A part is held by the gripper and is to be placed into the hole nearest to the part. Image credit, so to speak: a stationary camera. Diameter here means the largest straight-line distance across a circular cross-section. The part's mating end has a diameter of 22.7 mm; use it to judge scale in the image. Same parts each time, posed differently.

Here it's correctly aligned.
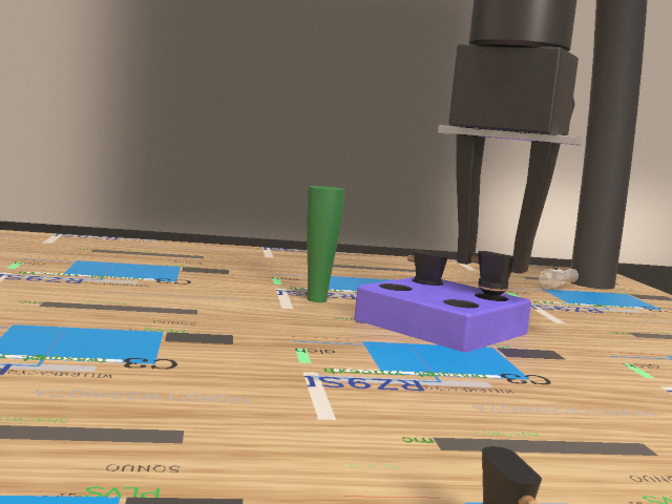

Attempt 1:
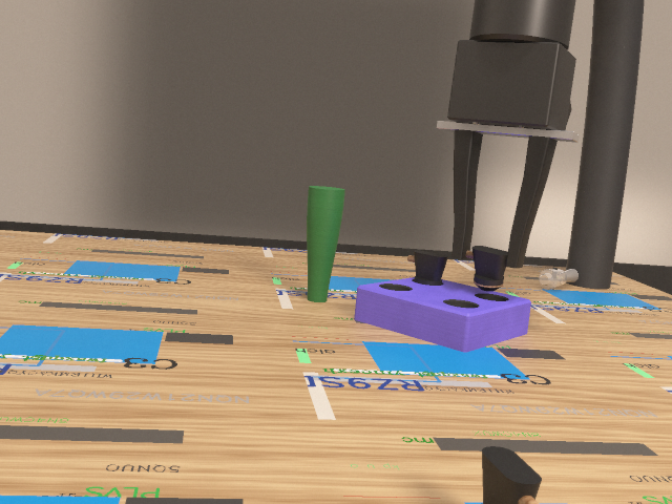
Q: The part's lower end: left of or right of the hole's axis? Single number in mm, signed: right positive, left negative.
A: -4
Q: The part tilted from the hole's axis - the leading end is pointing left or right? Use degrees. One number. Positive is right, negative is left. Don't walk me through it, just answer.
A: 2
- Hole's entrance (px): [491, 297]
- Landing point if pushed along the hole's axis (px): [486, 296]

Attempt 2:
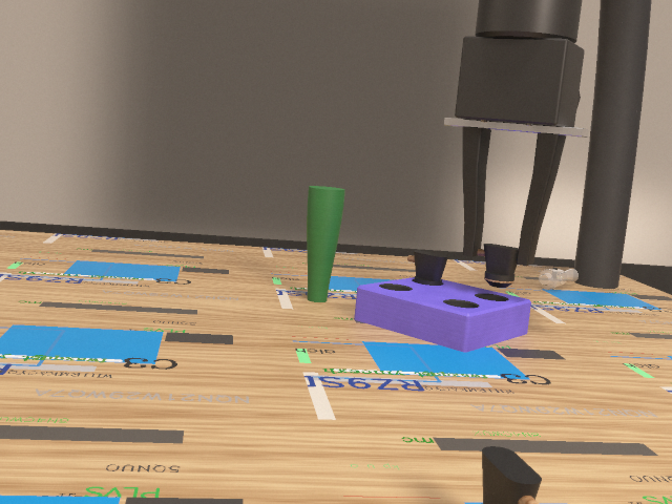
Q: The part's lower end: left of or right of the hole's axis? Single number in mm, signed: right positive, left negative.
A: 4
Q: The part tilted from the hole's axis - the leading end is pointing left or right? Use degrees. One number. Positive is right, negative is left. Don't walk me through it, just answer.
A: 1
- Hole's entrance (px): [491, 297]
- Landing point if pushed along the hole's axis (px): [497, 297]

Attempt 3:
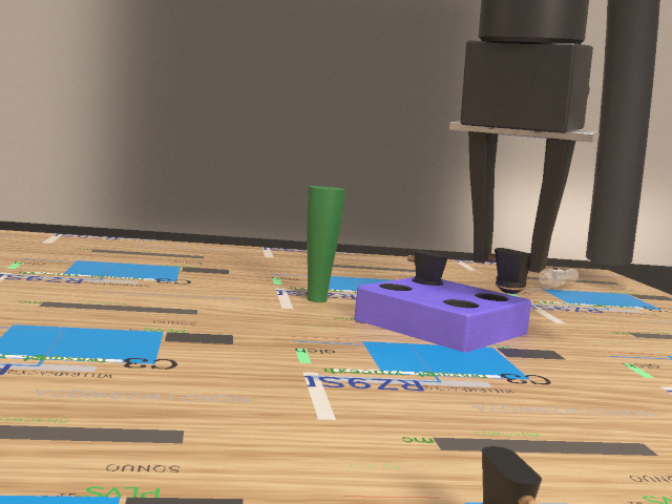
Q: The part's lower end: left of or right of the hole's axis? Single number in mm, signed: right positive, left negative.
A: 13
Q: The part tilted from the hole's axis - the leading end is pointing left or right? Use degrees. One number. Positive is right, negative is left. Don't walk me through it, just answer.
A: 2
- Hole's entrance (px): [491, 297]
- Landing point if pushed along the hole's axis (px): [509, 300]

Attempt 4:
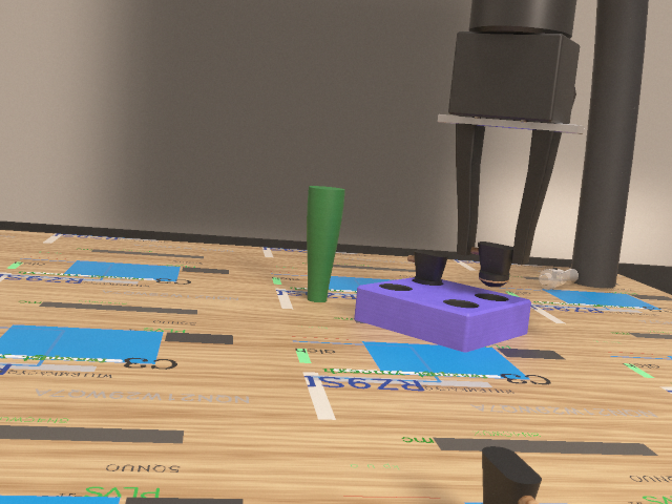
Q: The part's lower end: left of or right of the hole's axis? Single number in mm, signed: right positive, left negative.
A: 0
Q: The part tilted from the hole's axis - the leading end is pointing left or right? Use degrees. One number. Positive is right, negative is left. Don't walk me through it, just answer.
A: 2
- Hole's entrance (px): [491, 297]
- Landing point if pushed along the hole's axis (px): [491, 298]

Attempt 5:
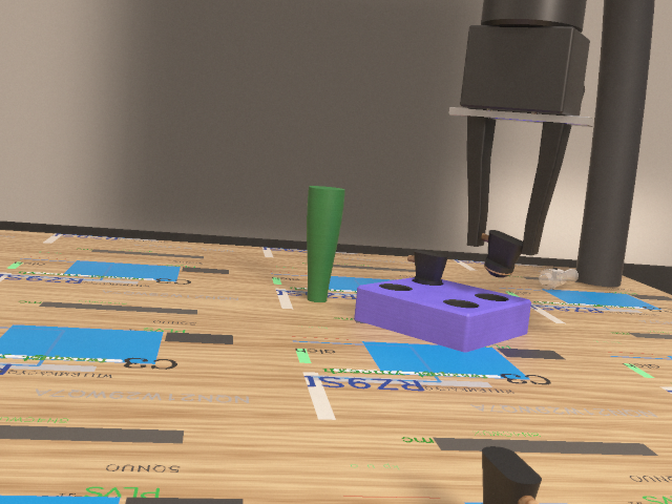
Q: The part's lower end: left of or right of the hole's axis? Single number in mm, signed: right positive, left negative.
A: 2
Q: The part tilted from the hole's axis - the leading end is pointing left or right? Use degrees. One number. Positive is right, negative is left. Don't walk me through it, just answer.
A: -8
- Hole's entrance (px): [491, 297]
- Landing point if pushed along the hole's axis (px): [494, 296]

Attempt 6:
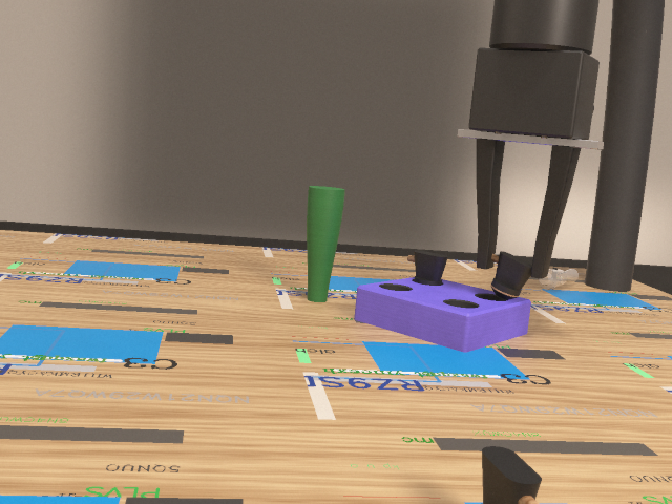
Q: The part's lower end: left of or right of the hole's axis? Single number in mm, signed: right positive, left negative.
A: 8
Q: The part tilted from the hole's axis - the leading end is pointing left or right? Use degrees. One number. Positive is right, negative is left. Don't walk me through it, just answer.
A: -15
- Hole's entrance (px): [491, 297]
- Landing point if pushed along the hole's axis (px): [502, 298]

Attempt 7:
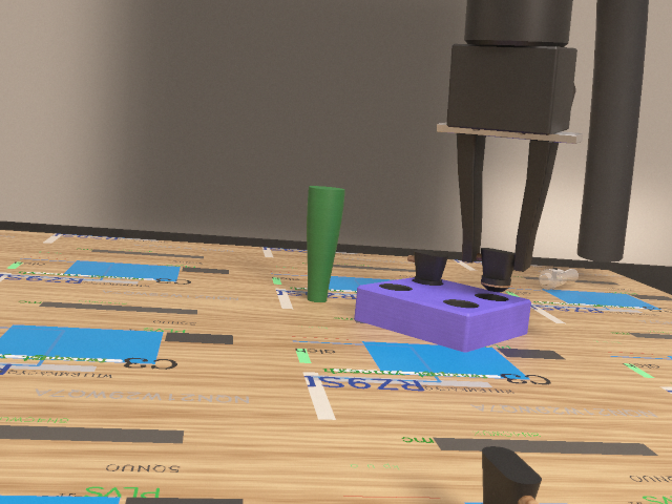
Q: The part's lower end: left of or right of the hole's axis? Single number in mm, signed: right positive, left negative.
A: 2
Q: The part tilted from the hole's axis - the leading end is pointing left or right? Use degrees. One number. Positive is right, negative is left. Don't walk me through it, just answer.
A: 0
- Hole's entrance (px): [491, 297]
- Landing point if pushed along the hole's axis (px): [494, 296]
